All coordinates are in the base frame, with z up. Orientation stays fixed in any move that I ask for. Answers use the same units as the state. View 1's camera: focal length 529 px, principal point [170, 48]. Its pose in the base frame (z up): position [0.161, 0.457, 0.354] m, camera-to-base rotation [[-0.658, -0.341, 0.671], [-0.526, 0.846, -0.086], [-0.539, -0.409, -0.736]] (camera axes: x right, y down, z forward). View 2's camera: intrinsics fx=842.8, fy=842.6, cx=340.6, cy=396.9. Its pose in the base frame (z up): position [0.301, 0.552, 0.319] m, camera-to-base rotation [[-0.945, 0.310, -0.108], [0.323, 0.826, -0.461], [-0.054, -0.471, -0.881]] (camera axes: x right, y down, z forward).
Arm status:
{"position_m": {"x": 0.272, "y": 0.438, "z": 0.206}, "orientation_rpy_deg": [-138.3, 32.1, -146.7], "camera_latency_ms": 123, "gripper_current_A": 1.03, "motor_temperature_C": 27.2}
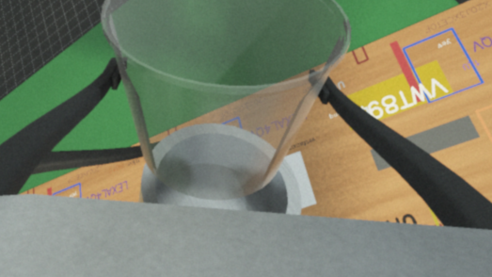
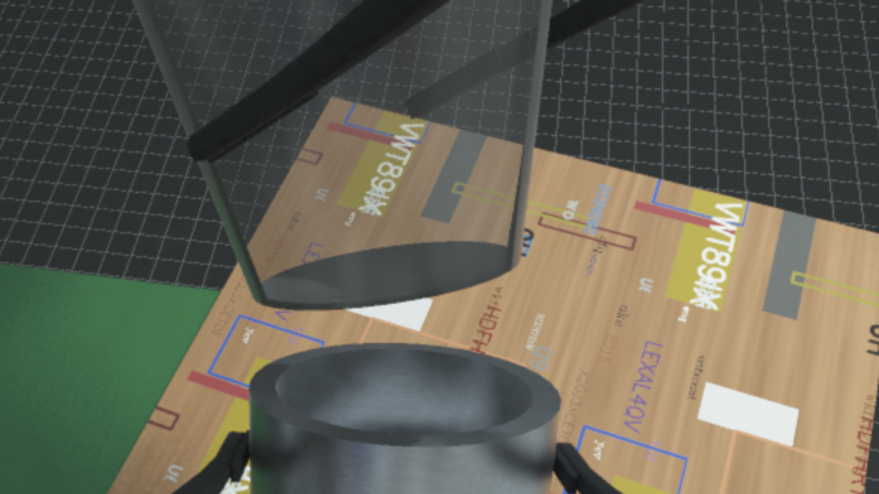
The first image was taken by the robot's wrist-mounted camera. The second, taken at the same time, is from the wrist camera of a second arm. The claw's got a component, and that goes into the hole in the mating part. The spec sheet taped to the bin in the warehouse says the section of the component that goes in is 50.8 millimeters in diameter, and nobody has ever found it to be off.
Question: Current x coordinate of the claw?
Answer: 0.272

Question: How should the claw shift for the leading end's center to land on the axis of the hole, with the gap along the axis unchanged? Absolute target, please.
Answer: {"x": 0.266, "y": 0.435, "z": 0.202}
